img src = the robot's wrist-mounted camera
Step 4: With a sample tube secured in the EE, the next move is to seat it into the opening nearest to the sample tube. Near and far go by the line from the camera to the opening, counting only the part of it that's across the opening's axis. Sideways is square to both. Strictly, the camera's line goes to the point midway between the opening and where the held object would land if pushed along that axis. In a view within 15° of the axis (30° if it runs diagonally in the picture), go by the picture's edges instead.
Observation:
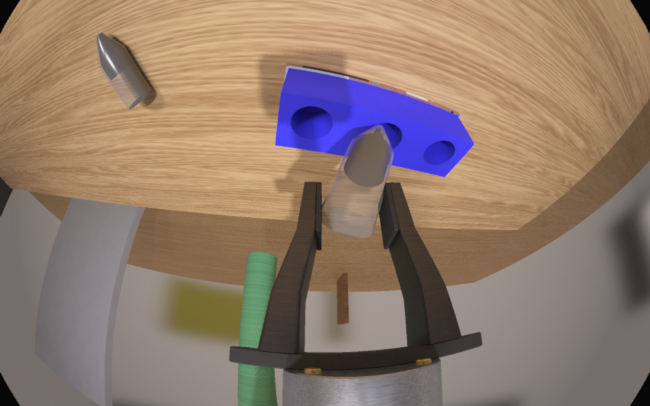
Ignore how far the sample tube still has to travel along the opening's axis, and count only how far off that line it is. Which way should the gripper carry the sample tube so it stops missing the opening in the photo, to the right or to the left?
It should carry it to the right.

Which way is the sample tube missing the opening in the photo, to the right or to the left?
It's missing it to the left.

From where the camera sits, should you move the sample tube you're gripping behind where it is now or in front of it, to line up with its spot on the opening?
Behind

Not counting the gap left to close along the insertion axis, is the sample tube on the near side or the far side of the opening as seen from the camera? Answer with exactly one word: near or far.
near

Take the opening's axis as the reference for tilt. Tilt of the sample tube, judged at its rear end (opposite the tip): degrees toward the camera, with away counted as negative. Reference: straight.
8°

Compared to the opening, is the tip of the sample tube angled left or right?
Right.

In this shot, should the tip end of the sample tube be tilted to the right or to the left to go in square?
It should be tilted to the left.
